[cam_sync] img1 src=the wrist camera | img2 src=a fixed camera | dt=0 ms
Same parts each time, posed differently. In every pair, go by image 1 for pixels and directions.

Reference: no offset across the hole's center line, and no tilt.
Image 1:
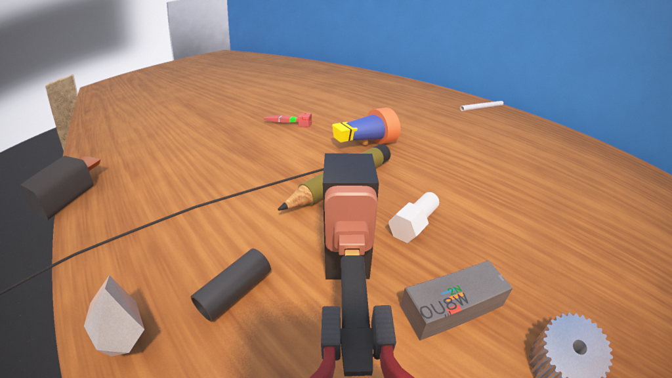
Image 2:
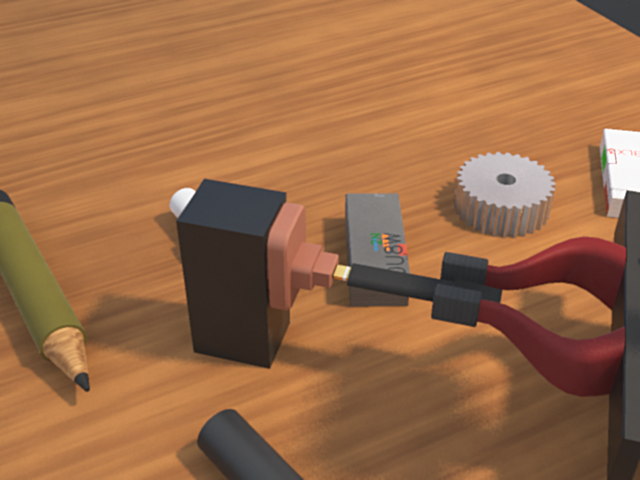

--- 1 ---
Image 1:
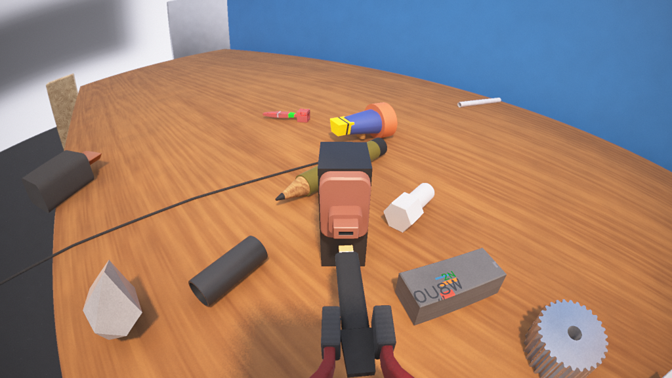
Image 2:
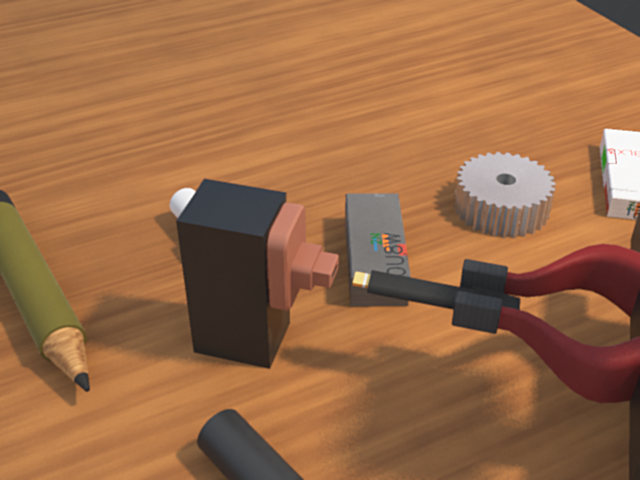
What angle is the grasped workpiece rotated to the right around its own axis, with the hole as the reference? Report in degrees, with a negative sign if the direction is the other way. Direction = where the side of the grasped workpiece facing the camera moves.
0

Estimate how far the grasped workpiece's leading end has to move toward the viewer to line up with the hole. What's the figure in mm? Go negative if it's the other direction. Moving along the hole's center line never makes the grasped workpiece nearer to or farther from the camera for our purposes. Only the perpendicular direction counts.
1.2
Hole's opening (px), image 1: [345, 233]
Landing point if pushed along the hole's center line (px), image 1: [345, 235]
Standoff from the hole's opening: 6.9 mm
